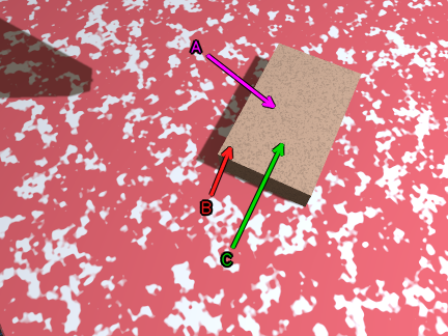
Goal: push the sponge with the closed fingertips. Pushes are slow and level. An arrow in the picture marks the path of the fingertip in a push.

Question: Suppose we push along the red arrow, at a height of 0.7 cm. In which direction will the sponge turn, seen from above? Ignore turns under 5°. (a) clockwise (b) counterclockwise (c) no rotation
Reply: a
